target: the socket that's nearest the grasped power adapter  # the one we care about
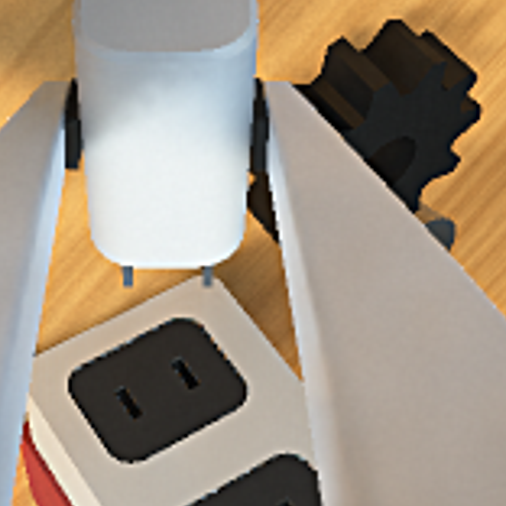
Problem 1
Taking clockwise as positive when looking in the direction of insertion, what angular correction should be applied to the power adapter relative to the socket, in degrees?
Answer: -32°

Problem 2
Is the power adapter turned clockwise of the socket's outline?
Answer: Yes.

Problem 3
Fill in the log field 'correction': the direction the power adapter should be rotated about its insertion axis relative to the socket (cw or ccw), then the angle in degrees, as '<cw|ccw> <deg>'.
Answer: ccw 32

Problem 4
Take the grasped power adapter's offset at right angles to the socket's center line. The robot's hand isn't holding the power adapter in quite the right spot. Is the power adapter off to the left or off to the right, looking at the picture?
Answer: It's off to the right.

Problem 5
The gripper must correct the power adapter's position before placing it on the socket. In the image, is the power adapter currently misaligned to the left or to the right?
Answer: To the right

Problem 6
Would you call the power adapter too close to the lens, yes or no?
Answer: Yes

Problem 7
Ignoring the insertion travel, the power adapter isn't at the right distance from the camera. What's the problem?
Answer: It's too close to the camera.
